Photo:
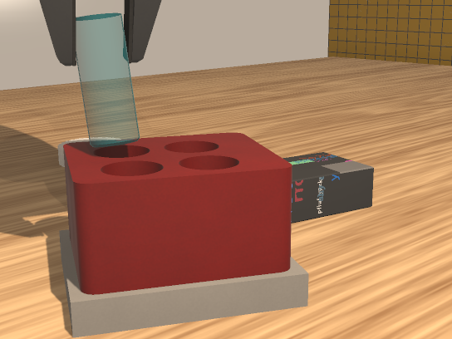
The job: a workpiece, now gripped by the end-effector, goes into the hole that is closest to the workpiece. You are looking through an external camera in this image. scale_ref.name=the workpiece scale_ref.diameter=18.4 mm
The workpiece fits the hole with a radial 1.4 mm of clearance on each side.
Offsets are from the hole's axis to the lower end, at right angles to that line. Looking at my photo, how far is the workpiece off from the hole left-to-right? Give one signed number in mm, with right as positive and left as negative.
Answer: -2 mm

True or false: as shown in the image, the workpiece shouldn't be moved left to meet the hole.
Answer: True

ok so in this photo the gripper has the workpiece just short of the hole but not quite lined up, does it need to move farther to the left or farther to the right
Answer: farther to the right

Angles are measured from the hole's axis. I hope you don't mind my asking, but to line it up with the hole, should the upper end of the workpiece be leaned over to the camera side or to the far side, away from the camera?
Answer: Camera side

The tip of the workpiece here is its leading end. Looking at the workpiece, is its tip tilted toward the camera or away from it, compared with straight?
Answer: toward

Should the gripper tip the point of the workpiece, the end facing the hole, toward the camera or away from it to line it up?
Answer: Away from it

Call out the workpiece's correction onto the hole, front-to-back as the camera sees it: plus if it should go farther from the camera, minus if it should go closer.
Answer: +3 mm

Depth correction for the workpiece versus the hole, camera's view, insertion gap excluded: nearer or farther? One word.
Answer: farther

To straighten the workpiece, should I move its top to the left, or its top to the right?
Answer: Top to the right

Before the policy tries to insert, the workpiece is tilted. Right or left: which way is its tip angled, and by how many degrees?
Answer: Right, 6 degrees
